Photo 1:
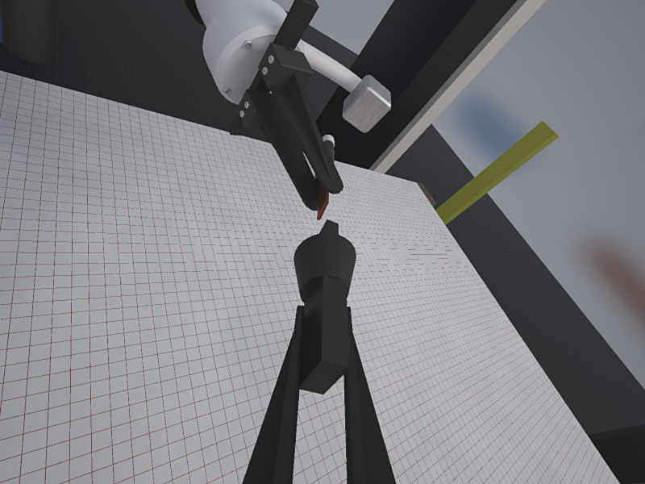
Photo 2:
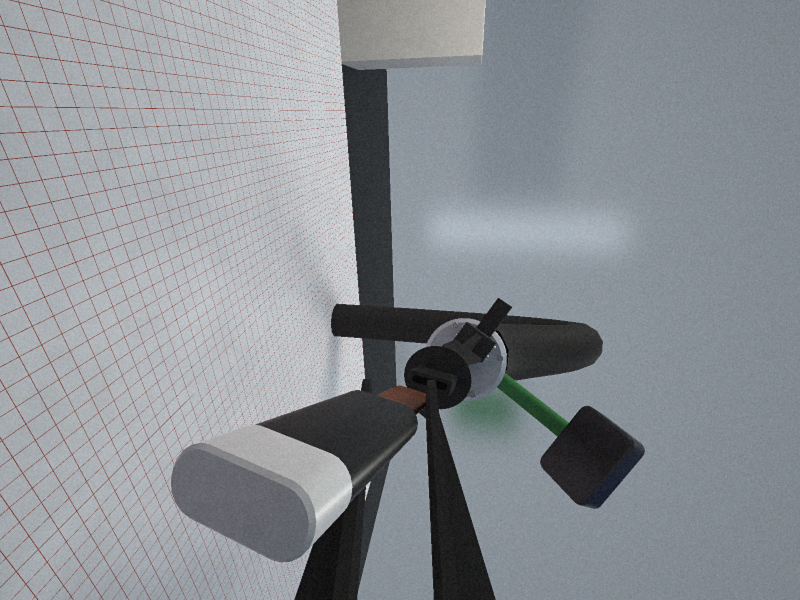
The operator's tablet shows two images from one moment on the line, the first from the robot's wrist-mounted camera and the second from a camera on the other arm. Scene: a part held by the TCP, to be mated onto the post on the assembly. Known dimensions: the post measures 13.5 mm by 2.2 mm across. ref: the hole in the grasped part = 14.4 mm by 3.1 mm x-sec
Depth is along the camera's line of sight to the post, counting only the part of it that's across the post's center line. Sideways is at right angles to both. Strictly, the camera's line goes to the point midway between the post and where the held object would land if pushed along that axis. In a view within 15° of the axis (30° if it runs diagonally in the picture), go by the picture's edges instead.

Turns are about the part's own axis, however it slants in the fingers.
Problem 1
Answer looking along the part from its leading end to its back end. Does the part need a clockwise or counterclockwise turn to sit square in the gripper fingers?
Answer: clockwise
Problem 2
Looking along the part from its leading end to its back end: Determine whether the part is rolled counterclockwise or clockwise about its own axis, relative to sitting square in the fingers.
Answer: counterclockwise
